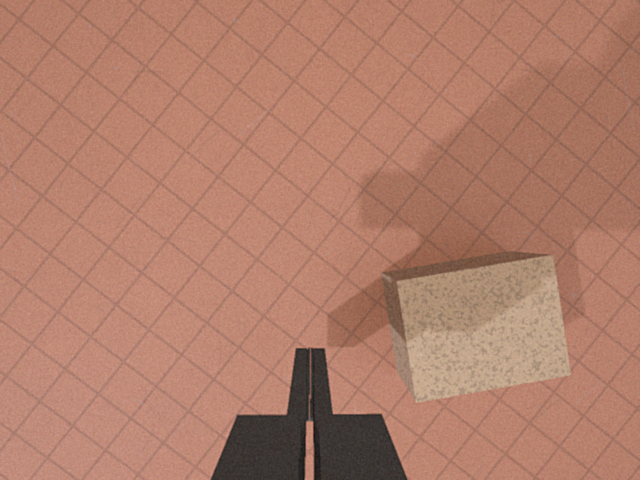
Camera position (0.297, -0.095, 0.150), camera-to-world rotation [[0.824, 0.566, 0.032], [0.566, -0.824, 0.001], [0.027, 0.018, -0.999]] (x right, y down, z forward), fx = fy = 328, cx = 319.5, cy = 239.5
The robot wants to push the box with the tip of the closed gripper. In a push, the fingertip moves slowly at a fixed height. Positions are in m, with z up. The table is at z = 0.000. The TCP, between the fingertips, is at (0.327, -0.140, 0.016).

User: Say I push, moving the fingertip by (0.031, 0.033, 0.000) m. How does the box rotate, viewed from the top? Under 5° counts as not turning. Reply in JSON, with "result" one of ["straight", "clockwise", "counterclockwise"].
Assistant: {"result": "straight"}

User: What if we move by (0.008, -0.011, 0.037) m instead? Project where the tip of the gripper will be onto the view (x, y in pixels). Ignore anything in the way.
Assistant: (311, 461)
